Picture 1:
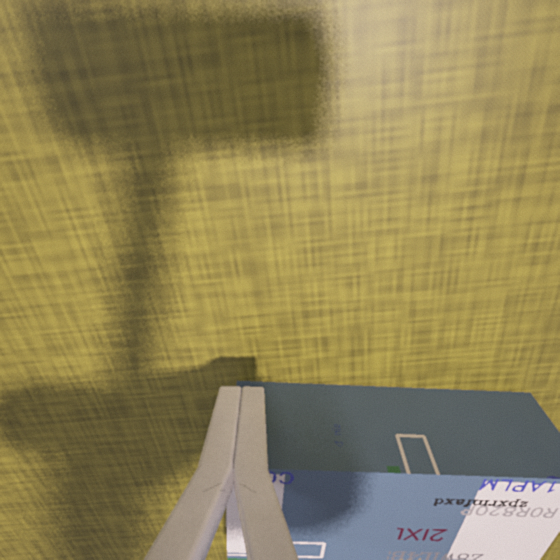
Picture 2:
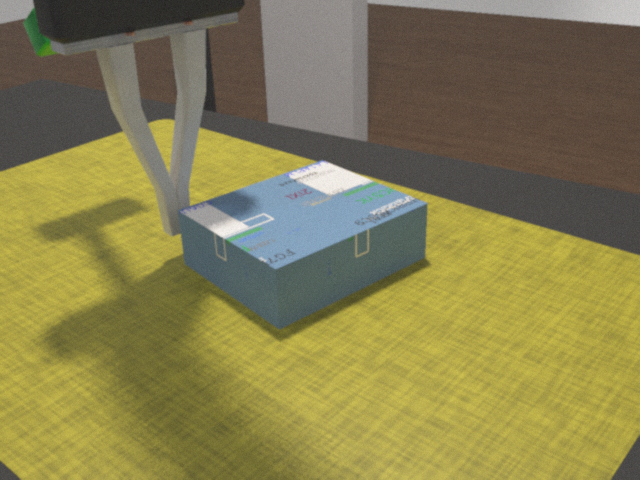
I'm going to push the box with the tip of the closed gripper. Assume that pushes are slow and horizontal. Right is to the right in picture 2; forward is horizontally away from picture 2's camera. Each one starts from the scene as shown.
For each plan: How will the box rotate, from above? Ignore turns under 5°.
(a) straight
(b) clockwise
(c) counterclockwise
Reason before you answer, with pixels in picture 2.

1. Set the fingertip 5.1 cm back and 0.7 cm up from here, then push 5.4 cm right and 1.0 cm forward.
Center of mass: (303, 234)
Path: (159, 262) to (262, 250)
Looking along the push, its line passes 2.7 cm right of the center of mass.
Pushing on the right turns it counterclockwise.
Answer: c

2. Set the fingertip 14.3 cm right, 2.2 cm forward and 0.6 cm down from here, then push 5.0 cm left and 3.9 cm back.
Center of mass: (303, 234)
Path: (414, 217) to (335, 249)
Looking along the push, its line passes 1.8 cm left of the center of mass.
Pushing on the left turns it clockwise.
Answer: b

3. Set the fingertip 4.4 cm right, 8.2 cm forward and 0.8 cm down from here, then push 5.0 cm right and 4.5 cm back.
Center of mass: (303, 234)
Path: (262, 184) to (335, 211)
Looking along the push, its line passes 4.6 cm left of the center of mass.
Pushing on the left turns it clockwise.
Answer: b

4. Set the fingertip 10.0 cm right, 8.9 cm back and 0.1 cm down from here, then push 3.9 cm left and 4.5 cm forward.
Center of mass: (303, 234)
Path: (353, 311) to (278, 266)
Looking along the push, its line passes 3.3 cm left of the center of mass.
Pushing on the left turns it clockwise.
Answer: b

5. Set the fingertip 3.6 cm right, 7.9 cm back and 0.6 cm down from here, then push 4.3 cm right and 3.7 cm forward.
Center of mass: (303, 234)
Path: (222, 310) to (309, 271)
Looking along the push, its line passes 2.7 cm right of the center of mass.
Pushing on the right turns it counterclockwise.
Answer: c

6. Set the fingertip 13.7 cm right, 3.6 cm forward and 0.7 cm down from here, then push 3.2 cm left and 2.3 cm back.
Center of mass: (303, 234)
Path: (403, 209) to (355, 226)
The line of the push goes through the center of mass.
That leaves almost no lever to turn it.
Answer: a
